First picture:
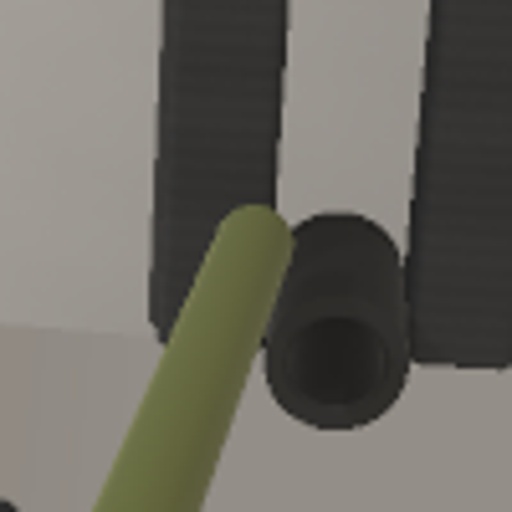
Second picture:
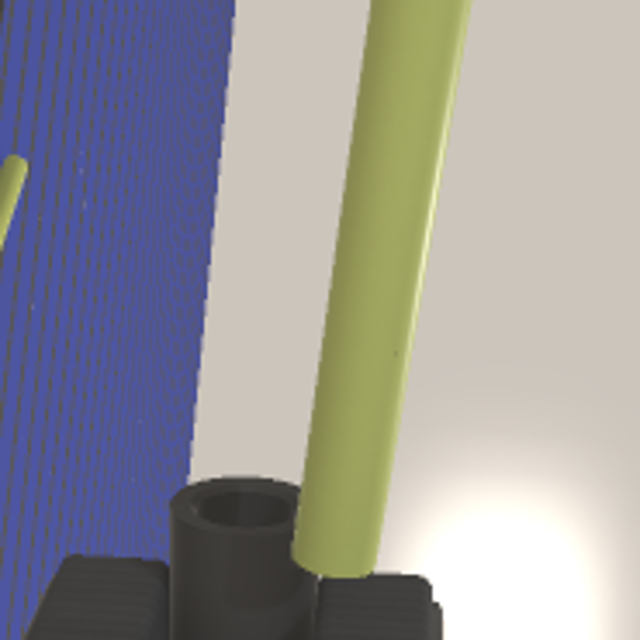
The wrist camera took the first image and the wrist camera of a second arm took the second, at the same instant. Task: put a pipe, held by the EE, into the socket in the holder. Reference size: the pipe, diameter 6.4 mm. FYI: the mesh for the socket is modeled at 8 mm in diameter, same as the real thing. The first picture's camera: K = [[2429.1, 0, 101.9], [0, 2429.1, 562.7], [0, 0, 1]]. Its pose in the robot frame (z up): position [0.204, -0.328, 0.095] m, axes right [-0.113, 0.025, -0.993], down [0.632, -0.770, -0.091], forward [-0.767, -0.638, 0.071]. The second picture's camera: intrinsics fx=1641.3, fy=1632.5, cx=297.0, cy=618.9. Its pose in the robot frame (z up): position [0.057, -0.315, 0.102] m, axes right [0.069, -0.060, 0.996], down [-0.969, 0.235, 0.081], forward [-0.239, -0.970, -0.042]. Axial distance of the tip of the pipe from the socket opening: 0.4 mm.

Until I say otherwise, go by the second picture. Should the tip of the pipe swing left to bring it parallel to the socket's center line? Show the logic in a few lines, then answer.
Tip at [333, 559]
30 mm back along its center line: [397, 155]
If it were straight, that would be at [355, 151]
The difference has a component of 41.5 px right
At about 15.08 px/mm, that's 41.5 / 15.08 = 2.8 mm
Its back end leans asin(2.8 / 30) = 5° that way, so its tip points left
=> no

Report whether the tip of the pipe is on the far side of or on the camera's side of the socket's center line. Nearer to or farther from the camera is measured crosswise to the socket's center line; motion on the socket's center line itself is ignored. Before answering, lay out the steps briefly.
The second picture: tip at [333, 559], socket at [245, 504]
The first picture: tip at [255, 242], socket at [336, 364]
Let g be the gap along the axis, d the offset away from the second picture's camera, and s the offset to the right in the second picture
s ≈ 7.0 mm
In the second picture it looks -3.9 mm out along the axis: 0.92 g + 0.39 d - 0.01 s = -3.9
In the first picture it looks -10.0 mm out along the axis: 0.37 g + 0.93 d - 0.02 s = -10.0
Solving: g = 0.4 mm, d = -10.8 mm
=> camera's side
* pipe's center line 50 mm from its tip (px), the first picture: [158, 483]
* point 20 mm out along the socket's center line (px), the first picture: [335, 459]
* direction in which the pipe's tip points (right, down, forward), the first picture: [0.18, -0.43, 0.89]
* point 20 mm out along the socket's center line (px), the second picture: [252, 260]
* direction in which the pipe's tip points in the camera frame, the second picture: [-0.13, 0.88, 0.46]
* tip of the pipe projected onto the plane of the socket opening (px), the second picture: [333, 564]
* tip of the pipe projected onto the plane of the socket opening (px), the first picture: [255, 240]

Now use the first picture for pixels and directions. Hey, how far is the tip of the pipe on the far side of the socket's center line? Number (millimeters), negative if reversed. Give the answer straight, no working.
-10.6

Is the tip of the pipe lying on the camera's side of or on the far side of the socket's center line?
camera's side
